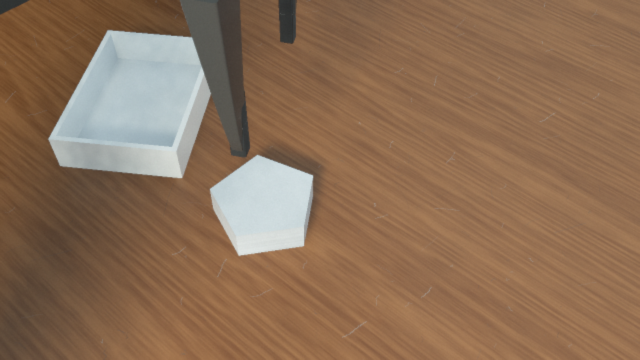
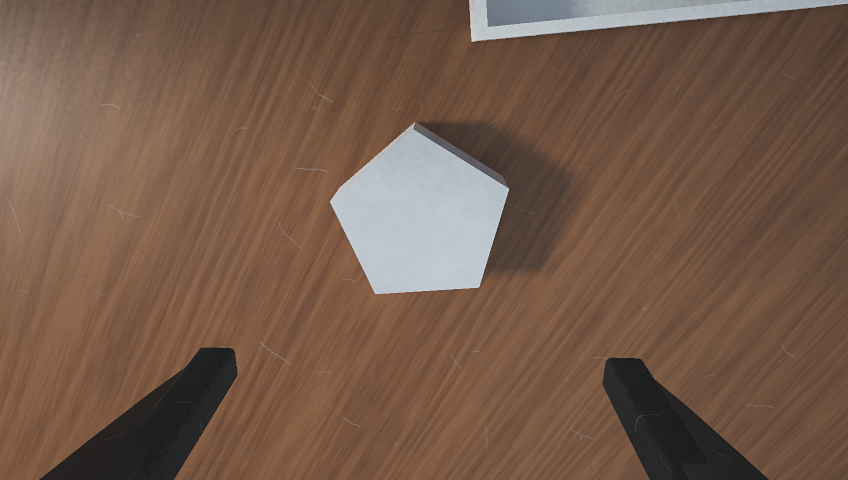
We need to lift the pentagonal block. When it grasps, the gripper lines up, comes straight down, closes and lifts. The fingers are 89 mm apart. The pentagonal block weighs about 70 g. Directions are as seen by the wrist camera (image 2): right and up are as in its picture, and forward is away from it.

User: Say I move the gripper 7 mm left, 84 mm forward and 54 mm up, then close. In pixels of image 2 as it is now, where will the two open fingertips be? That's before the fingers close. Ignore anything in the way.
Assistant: (293, 179) and (513, 183)

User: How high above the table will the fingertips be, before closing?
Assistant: 20 mm

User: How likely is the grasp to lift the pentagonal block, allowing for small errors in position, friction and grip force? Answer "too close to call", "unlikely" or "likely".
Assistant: too close to call
